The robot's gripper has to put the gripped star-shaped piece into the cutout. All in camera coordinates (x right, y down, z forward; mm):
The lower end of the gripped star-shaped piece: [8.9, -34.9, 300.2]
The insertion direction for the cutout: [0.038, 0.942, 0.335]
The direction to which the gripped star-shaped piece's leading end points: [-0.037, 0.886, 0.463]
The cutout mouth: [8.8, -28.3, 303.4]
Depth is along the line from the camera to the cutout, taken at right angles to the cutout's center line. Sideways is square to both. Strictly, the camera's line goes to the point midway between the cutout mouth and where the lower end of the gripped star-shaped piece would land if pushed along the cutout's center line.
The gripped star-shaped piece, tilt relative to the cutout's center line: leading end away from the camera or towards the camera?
away

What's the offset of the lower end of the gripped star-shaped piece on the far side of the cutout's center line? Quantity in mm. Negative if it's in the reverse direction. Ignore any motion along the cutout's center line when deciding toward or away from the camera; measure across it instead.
-1

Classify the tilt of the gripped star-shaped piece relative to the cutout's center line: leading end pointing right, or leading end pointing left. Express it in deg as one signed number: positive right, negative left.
-4

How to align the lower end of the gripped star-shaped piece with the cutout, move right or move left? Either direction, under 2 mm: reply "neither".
neither
